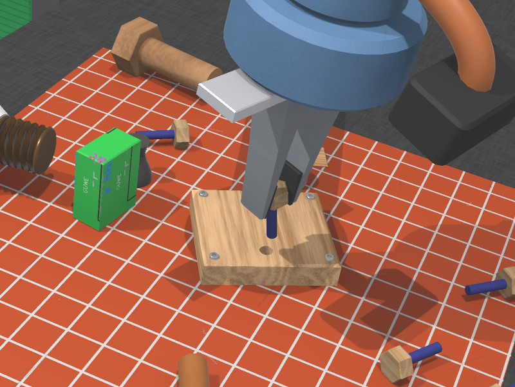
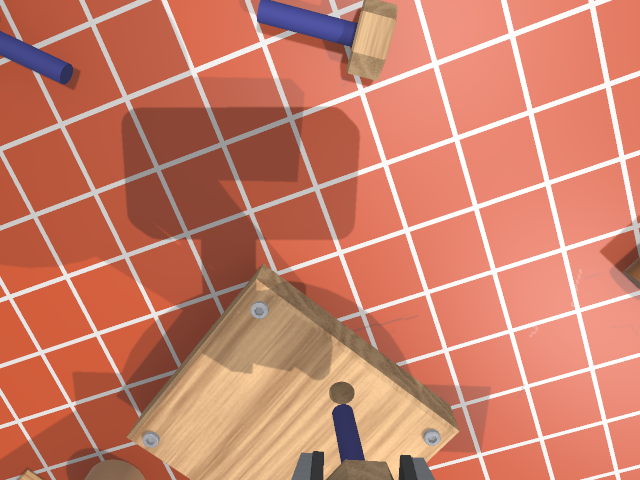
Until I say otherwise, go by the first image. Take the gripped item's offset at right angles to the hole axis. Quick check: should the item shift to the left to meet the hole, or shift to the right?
It should shift to the left.
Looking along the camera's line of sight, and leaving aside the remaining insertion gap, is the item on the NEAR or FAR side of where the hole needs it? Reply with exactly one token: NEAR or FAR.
NEAR
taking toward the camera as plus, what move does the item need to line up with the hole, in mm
-1.1 mm
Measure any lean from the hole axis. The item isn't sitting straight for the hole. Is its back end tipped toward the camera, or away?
Toward
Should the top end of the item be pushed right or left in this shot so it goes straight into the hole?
Right.
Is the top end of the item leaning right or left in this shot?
Left.
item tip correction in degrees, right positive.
-8.2
